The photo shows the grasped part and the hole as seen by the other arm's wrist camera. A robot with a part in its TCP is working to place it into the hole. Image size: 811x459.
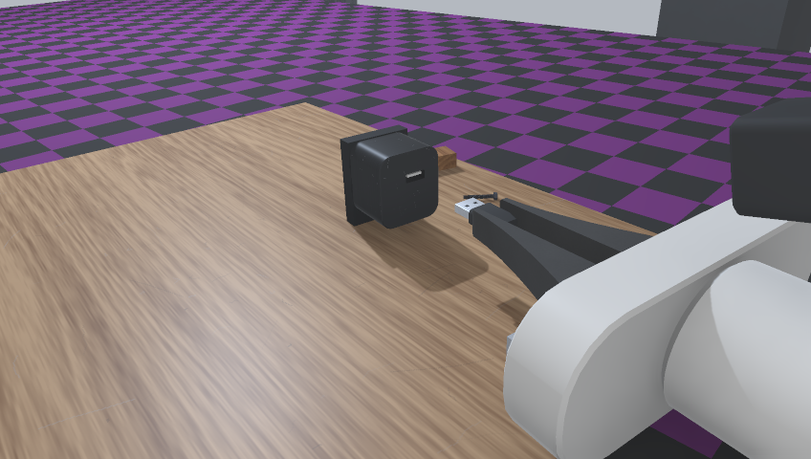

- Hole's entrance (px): (415, 176)
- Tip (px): (463, 204)
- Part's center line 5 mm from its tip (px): (470, 208)
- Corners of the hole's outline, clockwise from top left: (405, 174), (424, 169), (424, 178), (405, 183)
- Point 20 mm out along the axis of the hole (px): (437, 187)
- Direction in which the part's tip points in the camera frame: [-0.56, -0.37, 0.74]
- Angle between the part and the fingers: 0 degrees
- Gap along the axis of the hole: 43.5 mm
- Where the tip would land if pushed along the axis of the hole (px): (414, 178)
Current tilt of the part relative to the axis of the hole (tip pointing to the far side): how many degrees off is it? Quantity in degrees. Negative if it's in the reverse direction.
0
